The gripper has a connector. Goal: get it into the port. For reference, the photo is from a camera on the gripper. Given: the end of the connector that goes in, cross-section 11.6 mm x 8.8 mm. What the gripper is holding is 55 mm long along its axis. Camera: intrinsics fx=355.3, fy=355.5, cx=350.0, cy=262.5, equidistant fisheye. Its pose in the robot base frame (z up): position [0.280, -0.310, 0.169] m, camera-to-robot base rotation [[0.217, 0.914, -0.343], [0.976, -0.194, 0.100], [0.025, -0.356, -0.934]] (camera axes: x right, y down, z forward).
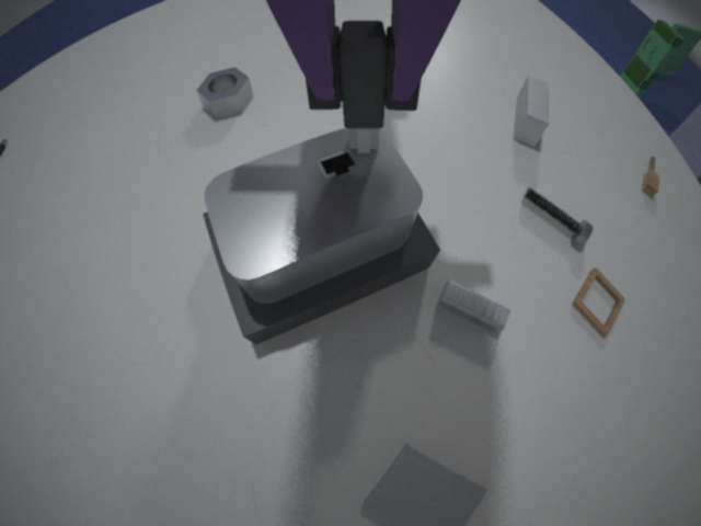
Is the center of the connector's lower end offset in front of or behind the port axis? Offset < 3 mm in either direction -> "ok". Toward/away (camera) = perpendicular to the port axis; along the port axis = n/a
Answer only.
behind
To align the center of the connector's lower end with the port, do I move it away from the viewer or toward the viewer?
toward
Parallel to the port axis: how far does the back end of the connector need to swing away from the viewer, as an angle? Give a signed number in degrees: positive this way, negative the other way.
+1.4
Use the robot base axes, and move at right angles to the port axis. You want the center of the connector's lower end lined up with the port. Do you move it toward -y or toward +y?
-y
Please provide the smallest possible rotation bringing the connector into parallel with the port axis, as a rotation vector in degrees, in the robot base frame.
[-4, -1, 0]
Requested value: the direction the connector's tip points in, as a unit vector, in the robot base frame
[-0.01, 0.07, -1.00]
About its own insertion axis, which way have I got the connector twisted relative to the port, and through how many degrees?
Clockwise, through 26.6 degrees.
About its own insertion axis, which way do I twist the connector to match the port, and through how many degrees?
Counterclockwise, through 26.6 degrees.
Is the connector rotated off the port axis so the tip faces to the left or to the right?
right
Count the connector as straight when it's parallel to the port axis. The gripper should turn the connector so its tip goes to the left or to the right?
So the tip goes to the left.
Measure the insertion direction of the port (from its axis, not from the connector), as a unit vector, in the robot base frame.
[0.00, 0.00, -1.00]
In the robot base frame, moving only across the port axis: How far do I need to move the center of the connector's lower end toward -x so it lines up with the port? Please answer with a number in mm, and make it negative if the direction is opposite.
-8
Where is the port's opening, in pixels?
[337, 163]
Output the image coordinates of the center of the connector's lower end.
[364, 142]
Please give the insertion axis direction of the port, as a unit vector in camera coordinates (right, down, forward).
[-0.02, 0.36, 0.93]
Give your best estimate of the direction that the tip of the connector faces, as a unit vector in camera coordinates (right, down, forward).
[0.04, 0.33, 0.94]
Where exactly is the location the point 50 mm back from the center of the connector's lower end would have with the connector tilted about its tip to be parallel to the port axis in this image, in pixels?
[373, 39]
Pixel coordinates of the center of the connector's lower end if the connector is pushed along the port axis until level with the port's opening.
[364, 143]
